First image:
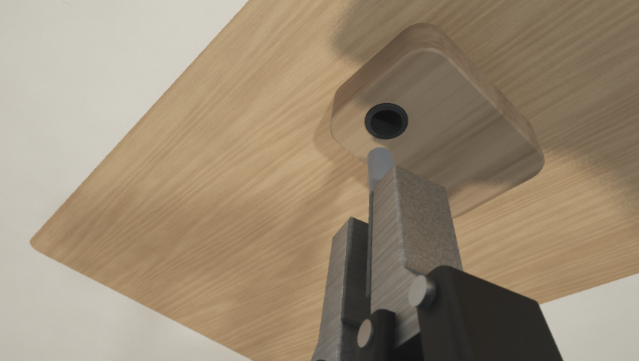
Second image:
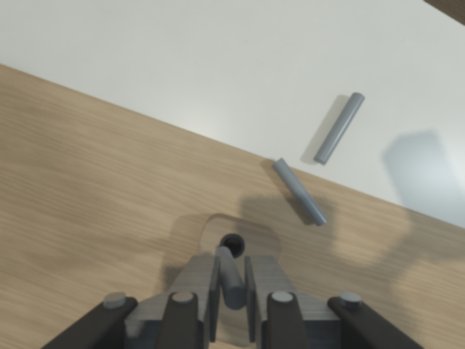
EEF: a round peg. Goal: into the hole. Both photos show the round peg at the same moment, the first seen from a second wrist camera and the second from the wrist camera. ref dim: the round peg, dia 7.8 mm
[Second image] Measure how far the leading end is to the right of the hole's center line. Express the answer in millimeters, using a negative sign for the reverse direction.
-4.7
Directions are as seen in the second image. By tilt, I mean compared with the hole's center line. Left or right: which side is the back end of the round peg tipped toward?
Right
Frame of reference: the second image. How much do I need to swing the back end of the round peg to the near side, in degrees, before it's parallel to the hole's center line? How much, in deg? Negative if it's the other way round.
-0.7
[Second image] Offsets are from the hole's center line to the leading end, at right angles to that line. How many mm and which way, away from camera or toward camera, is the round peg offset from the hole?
0.8 mm away from the camera.
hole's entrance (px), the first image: (386, 123)
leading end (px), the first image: (379, 157)
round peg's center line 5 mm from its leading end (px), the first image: (380, 167)
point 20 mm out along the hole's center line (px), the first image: (386, 165)
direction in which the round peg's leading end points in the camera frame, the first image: [0.05, -0.59, 0.80]
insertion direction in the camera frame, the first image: [0.11, -0.68, 0.72]
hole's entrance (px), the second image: (232, 246)
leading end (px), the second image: (222, 254)
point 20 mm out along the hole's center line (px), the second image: (232, 258)
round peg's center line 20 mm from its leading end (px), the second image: (227, 269)
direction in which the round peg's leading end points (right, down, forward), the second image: [-0.13, 0.00, 0.99]
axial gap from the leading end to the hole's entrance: 11.6 mm
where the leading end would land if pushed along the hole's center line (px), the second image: (223, 247)
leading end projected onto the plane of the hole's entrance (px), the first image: (379, 134)
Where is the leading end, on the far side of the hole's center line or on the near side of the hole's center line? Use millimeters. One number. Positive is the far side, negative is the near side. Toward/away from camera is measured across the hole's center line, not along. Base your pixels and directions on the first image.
4.3
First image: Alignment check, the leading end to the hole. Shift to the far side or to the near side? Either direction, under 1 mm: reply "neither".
near side
